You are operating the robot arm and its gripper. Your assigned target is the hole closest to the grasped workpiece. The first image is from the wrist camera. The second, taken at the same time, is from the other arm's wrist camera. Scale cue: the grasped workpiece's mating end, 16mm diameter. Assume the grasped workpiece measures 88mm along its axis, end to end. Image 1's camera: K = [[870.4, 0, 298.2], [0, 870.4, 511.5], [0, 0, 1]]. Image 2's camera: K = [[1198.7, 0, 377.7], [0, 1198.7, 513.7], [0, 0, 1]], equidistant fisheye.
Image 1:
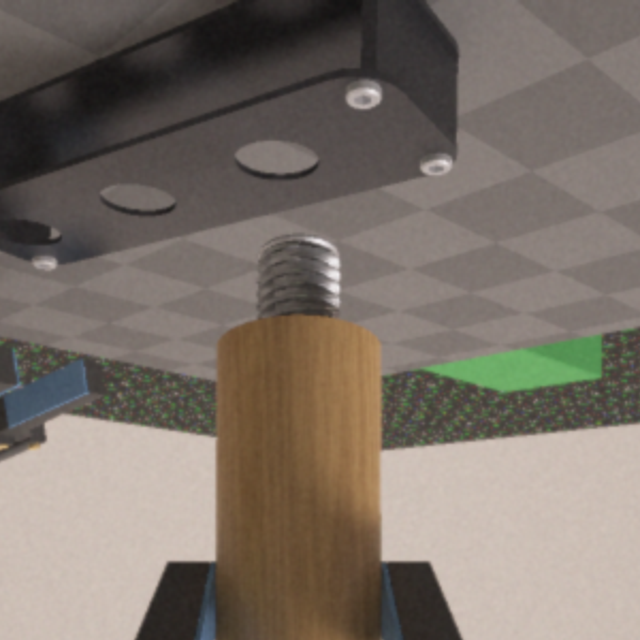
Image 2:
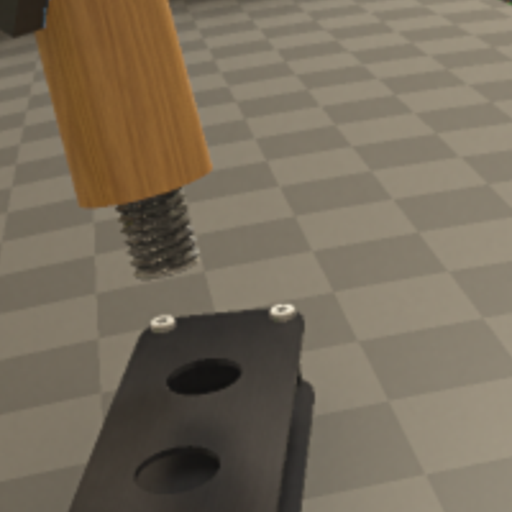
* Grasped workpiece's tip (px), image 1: [298, 253]
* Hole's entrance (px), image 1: [276, 161]
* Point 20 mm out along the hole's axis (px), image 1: [273, 258]
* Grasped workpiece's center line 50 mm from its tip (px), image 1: [298, 511]
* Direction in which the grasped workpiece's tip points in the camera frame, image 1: [0.00, -0.98, 0.21]
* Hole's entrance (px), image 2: [203, 376]
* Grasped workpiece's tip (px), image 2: [167, 268]
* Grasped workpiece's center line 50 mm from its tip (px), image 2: [110, 52]
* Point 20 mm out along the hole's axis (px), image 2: [188, 295]
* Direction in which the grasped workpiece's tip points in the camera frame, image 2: [0.20, 0.86, 0.47]
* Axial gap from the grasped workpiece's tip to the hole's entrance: 23 mm
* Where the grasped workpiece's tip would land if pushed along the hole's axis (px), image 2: [185, 358]
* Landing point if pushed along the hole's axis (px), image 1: [302, 137]
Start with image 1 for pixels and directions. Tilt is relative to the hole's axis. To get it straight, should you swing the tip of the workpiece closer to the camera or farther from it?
closer
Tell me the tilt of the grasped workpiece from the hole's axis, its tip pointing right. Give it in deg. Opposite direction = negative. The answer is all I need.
-1
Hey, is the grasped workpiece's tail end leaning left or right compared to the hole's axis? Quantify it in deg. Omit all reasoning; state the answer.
Right, 1°
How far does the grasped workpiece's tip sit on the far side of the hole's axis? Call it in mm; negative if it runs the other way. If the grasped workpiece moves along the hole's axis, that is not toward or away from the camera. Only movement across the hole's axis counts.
-11
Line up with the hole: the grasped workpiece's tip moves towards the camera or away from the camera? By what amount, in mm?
Away, 11 mm
